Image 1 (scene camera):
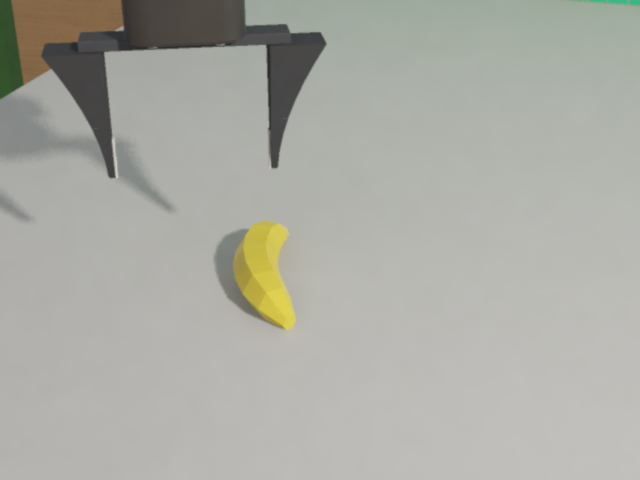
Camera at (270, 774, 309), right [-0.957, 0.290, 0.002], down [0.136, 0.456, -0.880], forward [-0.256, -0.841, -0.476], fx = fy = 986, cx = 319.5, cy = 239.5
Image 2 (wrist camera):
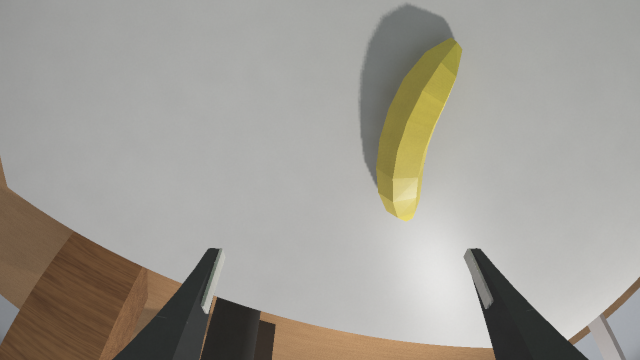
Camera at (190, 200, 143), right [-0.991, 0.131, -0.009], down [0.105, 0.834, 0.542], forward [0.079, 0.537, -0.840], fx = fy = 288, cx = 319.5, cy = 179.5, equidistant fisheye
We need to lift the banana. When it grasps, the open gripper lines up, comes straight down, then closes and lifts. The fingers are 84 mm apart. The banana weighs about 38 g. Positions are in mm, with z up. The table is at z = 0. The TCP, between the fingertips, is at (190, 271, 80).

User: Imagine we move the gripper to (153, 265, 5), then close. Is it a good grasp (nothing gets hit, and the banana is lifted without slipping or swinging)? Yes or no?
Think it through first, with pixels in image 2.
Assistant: Open fingertips: (329, 130) and (474, 137)
Their height above the table: 5 mm
Way in: clear.
The fingers overlap it by 19 mm from their tips.
Width at the pads: 27 mm
Once gripped, the pads press on it about 5° from head-on.
Weight: about 38 g
Center of mass: (411, 142), 6 mm horizontally from the middle of where it's gripped
The pads can hold that.
Answer: Yes
